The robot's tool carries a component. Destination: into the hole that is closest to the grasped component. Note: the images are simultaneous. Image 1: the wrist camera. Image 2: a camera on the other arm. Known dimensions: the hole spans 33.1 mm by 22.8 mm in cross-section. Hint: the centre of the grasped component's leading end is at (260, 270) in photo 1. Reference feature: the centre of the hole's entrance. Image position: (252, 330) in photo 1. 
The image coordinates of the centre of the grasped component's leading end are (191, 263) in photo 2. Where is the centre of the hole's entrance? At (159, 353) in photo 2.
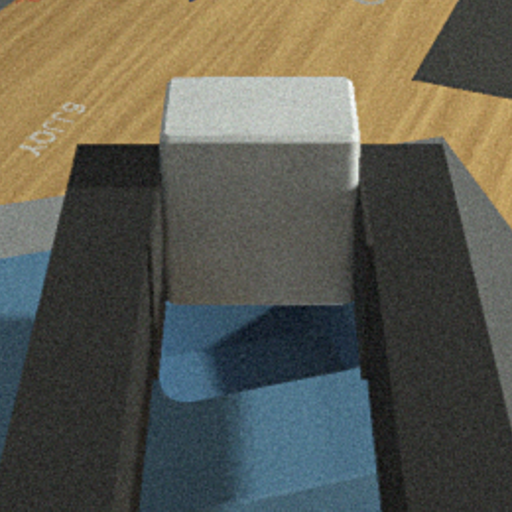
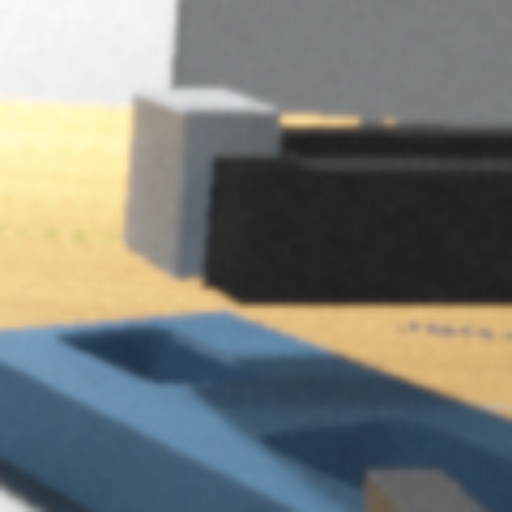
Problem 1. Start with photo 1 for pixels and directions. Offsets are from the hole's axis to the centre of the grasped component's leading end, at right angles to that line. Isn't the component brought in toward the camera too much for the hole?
Yes
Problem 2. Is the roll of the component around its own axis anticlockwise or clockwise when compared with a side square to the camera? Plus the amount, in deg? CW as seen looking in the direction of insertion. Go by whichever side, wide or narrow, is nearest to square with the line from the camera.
0 degrees
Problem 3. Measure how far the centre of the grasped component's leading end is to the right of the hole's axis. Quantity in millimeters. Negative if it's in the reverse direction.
1.3
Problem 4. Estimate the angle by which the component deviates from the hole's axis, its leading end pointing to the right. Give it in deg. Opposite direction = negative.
0
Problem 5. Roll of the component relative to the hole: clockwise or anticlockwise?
clockwise
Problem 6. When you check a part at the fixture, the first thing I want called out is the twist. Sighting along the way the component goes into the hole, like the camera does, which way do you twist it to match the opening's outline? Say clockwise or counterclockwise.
counterclockwise
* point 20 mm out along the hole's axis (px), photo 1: (251, 229)
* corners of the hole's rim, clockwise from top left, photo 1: (140, 303), (327, 269), (371, 358), (166, 399)
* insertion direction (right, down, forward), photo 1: [0.00, 0.91, 0.40]
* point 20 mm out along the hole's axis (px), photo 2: (167, 245)
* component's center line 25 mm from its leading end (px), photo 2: (203, 124)
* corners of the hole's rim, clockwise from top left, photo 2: (55, 335), (157, 326), (269, 373), (160, 384)
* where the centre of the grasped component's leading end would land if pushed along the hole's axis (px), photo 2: (184, 351)
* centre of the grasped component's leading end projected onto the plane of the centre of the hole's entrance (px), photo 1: (260, 353)
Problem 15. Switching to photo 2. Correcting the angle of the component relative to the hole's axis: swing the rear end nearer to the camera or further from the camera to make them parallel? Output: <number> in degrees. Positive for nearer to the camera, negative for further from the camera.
0
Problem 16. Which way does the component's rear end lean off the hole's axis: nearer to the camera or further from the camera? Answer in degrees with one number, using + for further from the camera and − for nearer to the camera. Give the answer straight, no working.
0
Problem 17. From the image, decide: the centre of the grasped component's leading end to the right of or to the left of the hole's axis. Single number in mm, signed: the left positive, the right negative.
-4.5
